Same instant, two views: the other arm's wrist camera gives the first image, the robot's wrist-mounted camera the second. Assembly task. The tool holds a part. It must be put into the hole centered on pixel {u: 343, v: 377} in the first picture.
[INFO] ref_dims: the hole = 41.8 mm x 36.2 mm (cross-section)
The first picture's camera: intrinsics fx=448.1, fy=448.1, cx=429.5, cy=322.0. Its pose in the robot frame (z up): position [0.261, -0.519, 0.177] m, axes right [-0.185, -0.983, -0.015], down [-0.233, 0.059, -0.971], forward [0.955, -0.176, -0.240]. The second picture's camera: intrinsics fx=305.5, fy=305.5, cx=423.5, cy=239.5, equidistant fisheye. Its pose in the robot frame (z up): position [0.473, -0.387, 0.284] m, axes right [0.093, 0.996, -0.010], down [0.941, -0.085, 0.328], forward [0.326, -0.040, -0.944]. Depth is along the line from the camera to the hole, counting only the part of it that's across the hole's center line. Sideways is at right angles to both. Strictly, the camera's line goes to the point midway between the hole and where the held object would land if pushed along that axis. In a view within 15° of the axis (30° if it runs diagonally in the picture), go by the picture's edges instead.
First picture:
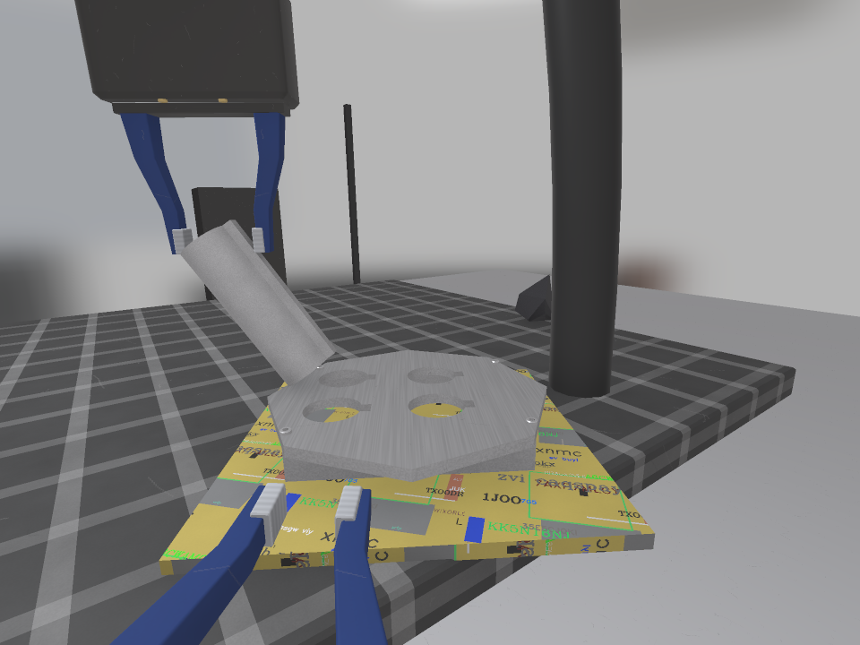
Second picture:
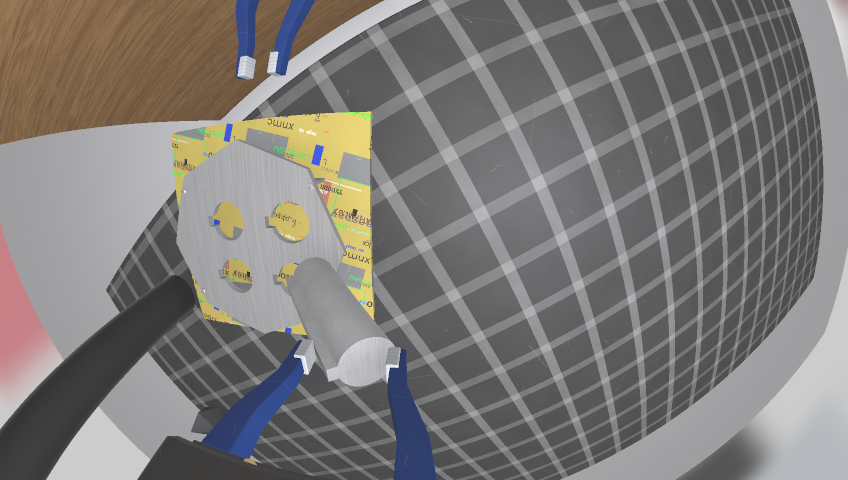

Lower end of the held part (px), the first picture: (309,370)
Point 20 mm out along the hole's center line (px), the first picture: (341,352)
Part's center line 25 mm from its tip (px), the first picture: (286,342)
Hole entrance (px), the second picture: (296,281)
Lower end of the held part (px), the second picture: (313,276)
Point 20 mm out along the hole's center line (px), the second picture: (287,292)
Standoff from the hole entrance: 11.1 mm
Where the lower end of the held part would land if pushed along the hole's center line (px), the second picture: (317,271)
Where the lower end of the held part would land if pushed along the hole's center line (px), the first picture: (310,384)
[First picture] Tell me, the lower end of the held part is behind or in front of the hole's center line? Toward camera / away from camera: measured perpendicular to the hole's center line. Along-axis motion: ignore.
In front
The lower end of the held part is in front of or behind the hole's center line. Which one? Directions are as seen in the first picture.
In front
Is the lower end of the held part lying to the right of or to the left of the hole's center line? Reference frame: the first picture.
Left
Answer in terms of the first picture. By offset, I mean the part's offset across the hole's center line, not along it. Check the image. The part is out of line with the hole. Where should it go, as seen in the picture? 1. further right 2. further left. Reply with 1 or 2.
1
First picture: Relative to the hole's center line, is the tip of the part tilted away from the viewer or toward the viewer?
Toward
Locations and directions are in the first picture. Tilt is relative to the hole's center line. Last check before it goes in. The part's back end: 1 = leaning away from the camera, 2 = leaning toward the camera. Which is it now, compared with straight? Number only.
1
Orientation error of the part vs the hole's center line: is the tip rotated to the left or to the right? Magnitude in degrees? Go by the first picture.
32.8 degrees right
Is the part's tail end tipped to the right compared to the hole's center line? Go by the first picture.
No
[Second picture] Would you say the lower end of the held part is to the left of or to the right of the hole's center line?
Right
